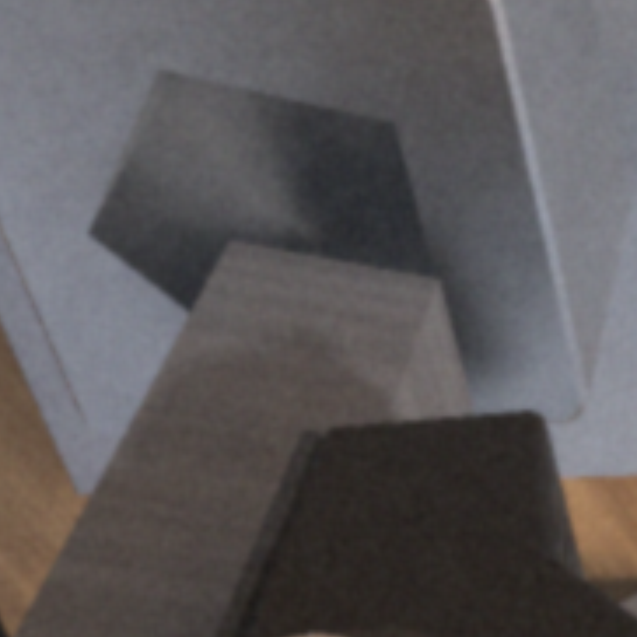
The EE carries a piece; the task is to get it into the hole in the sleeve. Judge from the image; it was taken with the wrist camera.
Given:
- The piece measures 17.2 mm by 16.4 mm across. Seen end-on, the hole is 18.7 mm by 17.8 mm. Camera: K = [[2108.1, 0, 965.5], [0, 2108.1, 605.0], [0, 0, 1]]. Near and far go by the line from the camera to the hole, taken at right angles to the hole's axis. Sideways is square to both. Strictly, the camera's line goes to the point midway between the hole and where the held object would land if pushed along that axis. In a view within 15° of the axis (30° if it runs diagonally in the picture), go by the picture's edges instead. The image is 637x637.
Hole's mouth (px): (271, 226)
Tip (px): (328, 378)
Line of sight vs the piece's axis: 34.3 degrees
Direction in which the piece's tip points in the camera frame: [-0.02, -0.61, 0.80]
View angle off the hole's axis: 37.7 degrees
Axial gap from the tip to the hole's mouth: 2.6 mm
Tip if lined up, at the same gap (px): (258, 255)
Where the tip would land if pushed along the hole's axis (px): (339, 349)

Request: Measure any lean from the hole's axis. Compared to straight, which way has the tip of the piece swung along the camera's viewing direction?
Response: Away from the camera

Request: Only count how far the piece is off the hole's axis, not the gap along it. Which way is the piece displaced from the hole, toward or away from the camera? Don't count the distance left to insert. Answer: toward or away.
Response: away

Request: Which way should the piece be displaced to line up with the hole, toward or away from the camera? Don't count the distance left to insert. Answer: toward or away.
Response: toward

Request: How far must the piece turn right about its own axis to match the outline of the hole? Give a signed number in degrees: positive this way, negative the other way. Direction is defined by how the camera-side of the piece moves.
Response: 2.1

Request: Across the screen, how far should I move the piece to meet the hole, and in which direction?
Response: 5.5 mm to the left
